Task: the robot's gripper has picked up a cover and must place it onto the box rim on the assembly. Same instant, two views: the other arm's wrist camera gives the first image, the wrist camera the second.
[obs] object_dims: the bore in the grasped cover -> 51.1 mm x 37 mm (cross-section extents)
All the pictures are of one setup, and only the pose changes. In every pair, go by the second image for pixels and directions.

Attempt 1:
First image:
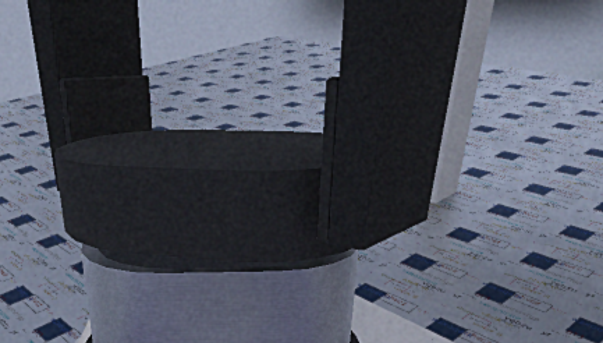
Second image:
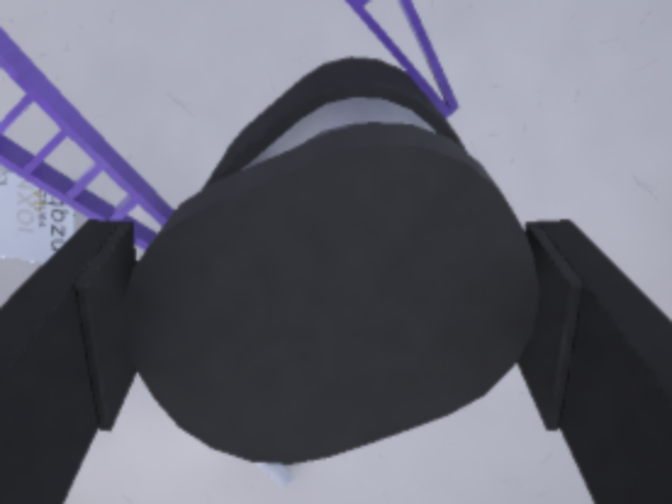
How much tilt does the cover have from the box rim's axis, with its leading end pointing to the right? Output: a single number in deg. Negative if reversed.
0
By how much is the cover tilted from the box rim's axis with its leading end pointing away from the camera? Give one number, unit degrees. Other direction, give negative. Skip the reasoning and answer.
0
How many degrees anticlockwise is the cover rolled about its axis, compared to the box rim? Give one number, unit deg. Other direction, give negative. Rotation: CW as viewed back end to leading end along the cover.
-17
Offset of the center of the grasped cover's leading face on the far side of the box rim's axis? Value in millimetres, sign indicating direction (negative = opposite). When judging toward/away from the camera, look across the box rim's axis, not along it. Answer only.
0
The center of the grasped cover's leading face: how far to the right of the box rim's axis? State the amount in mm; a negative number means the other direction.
0
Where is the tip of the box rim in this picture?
[328, 274]
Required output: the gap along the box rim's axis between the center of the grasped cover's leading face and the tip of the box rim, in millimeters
3

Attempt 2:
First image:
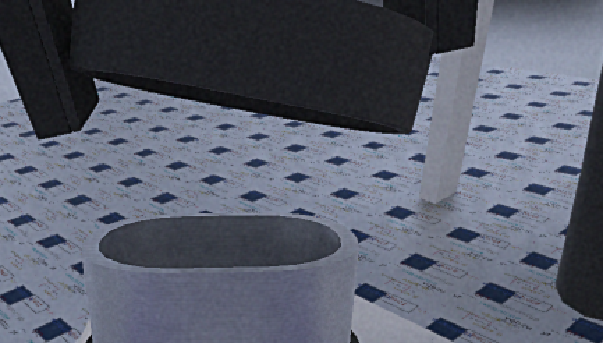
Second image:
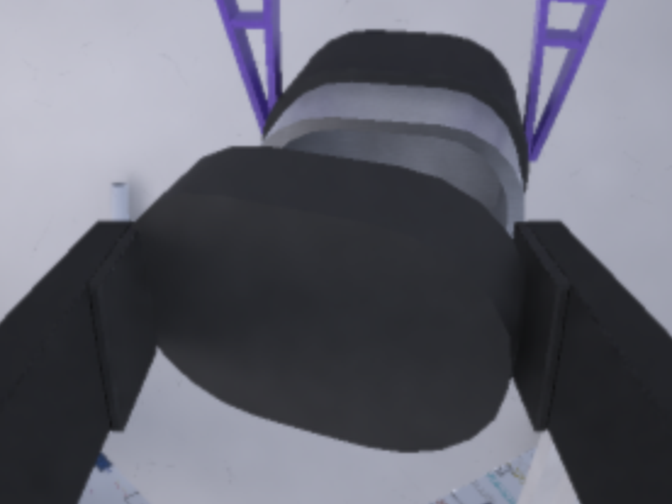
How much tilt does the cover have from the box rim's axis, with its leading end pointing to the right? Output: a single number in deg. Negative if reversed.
9
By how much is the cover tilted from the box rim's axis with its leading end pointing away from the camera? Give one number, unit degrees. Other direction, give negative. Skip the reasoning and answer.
-10
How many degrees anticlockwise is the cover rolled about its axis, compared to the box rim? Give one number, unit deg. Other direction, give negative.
1
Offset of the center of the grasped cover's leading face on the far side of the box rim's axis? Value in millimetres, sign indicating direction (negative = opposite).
-1
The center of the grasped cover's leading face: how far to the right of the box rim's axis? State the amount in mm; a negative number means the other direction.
-4
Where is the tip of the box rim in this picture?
[380, 217]
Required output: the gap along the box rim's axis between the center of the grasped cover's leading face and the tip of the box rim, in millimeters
23

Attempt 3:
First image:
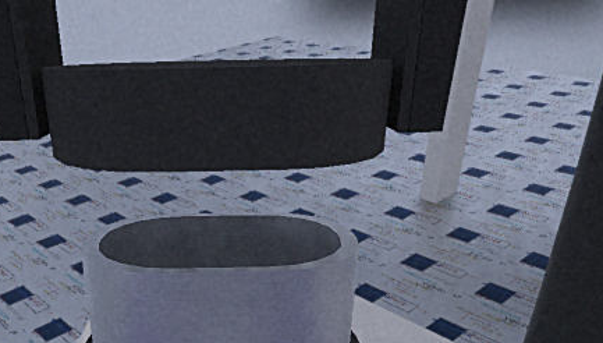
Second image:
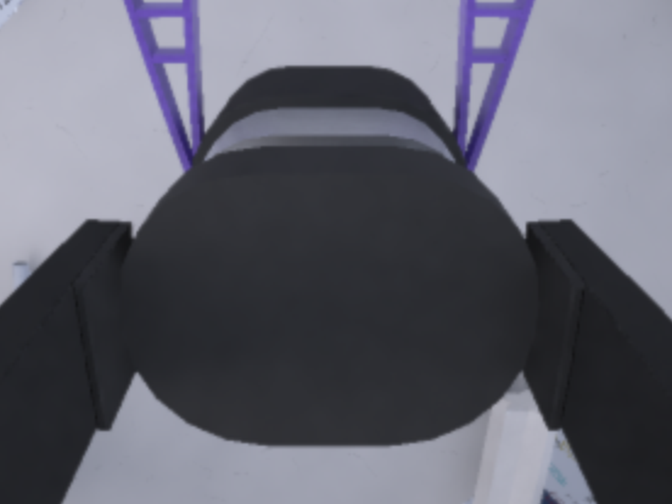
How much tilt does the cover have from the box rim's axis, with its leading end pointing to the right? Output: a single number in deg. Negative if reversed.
0
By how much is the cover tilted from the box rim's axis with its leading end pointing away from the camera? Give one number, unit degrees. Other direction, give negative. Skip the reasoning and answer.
0
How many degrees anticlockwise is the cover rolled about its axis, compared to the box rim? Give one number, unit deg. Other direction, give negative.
0
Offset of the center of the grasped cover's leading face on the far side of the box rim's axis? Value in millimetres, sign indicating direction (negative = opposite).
0
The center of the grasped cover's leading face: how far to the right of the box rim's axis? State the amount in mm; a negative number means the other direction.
0
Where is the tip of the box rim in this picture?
[329, 239]
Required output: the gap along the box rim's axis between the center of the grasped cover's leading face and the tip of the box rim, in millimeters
16

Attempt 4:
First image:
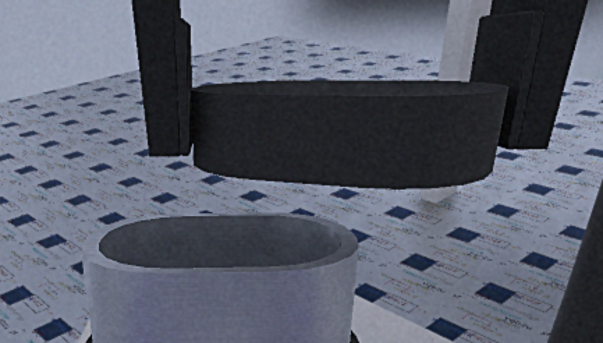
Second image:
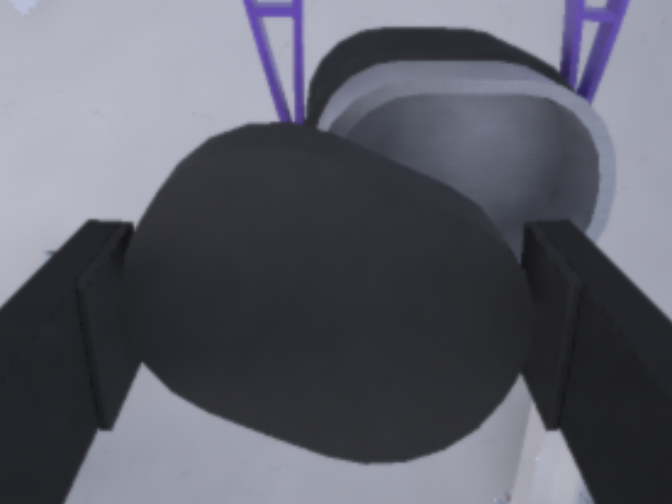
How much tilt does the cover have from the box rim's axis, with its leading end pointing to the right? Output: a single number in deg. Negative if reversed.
0
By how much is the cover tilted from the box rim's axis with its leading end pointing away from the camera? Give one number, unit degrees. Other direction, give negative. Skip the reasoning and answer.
0
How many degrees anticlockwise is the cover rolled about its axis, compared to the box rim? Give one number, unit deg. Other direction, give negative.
-25
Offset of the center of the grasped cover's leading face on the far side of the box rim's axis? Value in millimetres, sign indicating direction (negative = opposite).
3
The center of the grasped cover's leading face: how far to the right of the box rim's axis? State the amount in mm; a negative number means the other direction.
-24
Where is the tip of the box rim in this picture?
[470, 191]
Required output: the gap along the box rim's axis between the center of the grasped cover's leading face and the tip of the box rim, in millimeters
11
